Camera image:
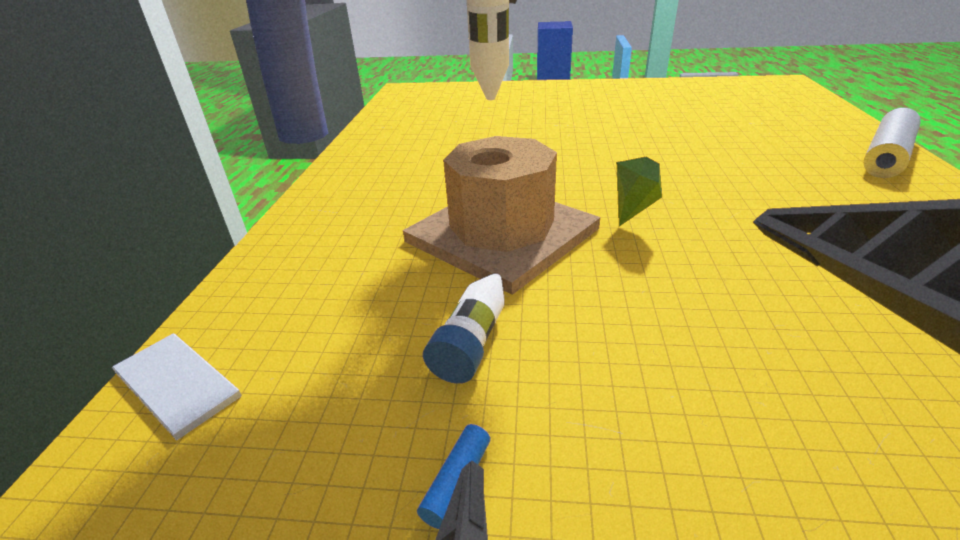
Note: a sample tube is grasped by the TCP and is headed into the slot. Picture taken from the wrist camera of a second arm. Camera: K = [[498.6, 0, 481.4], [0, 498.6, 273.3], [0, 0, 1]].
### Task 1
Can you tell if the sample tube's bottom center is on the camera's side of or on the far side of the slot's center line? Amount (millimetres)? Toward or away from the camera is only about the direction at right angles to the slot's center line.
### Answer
camera's side, 0.2 mm
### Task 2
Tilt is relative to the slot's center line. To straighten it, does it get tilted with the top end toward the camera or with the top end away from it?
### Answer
Top away
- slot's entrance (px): (490, 156)
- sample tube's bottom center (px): (490, 98)
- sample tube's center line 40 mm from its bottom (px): (488, 25)
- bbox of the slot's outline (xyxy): [470, 148, 509, 164]
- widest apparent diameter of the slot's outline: 39 px
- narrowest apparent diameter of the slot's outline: 15 px
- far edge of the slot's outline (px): (489, 148)
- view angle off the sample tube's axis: 66.8°
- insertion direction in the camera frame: [0.05, 0.81, 0.58]
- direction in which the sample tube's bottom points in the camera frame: [0.04, 0.74, 0.68]
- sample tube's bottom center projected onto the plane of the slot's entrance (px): (492, 156)
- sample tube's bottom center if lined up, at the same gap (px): (487, 98)
